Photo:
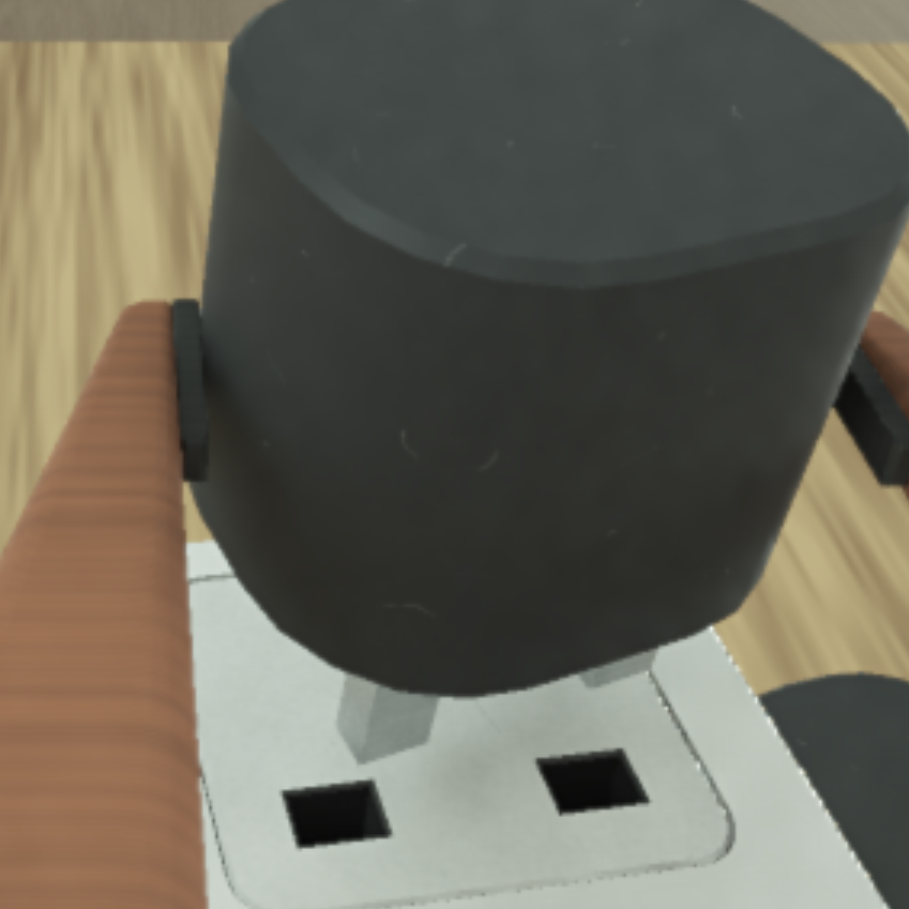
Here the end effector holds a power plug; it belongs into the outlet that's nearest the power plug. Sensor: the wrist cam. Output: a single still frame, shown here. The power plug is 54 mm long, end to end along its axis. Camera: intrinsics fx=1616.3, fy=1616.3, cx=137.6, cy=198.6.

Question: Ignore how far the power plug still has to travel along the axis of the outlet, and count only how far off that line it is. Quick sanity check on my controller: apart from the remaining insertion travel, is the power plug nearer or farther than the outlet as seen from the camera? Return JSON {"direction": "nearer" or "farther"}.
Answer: {"direction": "farther"}
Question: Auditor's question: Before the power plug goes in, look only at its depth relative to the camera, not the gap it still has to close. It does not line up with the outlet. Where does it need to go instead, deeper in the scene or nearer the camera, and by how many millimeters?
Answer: Nearer the camera, 4.4 mm
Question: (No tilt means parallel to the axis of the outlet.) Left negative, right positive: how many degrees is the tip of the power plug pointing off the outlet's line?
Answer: -3°
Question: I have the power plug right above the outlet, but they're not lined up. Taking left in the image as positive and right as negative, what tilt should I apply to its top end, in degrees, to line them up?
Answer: 3°
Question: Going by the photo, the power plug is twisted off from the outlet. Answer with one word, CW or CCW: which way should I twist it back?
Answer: CW
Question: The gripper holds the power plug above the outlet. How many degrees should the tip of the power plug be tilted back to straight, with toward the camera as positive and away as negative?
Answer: +3°
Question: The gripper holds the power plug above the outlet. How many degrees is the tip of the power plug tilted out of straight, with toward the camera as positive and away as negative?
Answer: -3°
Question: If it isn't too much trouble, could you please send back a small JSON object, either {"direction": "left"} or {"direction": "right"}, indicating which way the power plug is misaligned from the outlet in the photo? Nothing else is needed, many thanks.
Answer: {"direction": "left"}
